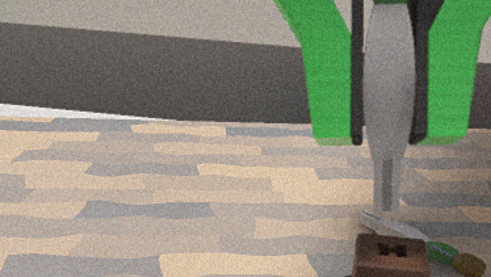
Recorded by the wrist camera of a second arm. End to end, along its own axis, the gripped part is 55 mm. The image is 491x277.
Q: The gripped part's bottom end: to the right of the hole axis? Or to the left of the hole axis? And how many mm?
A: Left, 2.0 mm
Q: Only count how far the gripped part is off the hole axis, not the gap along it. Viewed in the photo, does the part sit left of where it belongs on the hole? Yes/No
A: Yes
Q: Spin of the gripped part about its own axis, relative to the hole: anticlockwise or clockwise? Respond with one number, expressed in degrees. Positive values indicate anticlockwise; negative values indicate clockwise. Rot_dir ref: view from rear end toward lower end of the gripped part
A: 0
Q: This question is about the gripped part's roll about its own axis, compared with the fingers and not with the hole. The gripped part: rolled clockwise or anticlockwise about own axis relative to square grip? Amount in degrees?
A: 0°
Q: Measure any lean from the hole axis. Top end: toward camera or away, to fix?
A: toward
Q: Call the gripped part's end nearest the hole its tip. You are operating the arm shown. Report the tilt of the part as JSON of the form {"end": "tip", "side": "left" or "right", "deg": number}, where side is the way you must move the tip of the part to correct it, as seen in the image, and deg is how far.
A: {"end": "tip", "side": "left", "deg": 6}
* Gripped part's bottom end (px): [386, 209]
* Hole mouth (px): [392, 250]
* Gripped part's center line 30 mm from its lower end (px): [389, 20]
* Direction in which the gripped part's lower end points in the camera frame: [0.04, 0.93, 0.36]
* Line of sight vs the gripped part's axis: 71°
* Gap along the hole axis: 7.2 mm
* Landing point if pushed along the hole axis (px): [380, 248]
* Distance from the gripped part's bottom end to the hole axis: 2.0 mm
